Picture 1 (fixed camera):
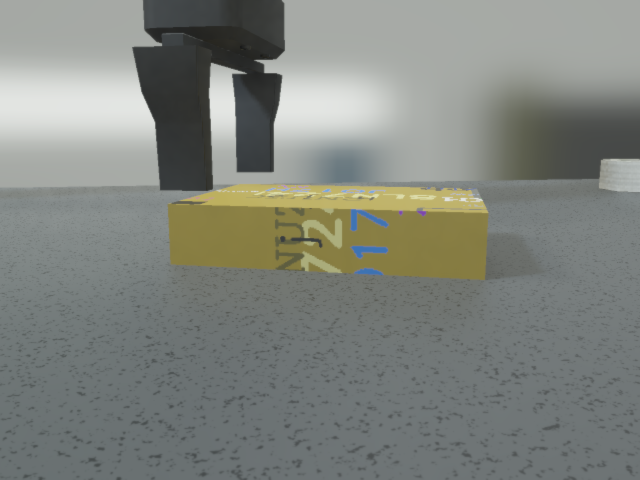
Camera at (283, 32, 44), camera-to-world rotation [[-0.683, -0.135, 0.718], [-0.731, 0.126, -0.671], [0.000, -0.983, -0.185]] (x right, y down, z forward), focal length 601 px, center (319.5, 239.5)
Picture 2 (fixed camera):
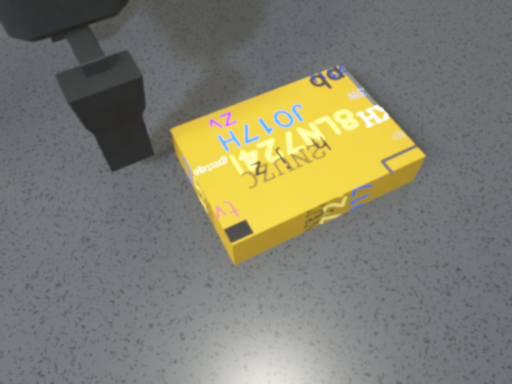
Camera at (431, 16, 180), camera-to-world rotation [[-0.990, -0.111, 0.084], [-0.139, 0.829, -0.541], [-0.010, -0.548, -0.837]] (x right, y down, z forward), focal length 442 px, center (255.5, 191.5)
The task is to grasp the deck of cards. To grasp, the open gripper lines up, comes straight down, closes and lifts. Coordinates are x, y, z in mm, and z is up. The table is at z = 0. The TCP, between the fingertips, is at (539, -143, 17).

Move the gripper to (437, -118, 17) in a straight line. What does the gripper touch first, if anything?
The deck of cards
